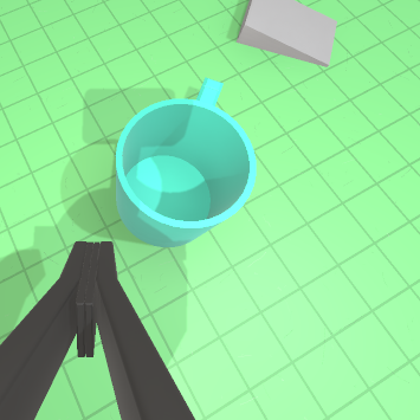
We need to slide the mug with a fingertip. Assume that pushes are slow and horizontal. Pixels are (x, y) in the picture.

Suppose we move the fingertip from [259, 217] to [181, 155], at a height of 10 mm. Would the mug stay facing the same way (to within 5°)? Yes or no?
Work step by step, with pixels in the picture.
In the picture, it goes mostly left.
The center of mass is at [174, 176]. Projected to the push's height, it's at [169, 186].
The push's line passes above the center of mass.
Pushing left, above the center of mass, turns it counterclockwise.
Answer: No
